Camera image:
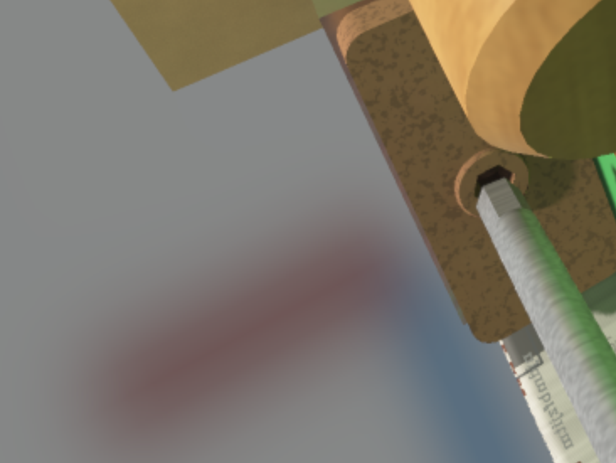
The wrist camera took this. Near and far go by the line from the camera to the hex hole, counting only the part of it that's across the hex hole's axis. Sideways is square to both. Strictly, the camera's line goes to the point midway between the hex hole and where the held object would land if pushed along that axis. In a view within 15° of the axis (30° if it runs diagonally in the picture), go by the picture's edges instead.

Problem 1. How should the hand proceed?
Roll the held screwdriver 7 degrees anticlockwise, as seen from its tail end. Move the held screwdriver 4.3 mm away from the viewer. Then guide it straight in.

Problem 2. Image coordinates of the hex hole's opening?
[494, 184]

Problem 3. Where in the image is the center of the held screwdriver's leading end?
[497, 196]

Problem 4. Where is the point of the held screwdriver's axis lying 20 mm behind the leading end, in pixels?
[534, 266]

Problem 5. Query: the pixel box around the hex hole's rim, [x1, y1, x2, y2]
[474, 165, 514, 204]

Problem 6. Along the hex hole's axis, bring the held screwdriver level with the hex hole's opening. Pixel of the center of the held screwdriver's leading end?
[481, 167]

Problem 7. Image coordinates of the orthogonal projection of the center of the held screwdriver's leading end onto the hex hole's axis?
[511, 214]
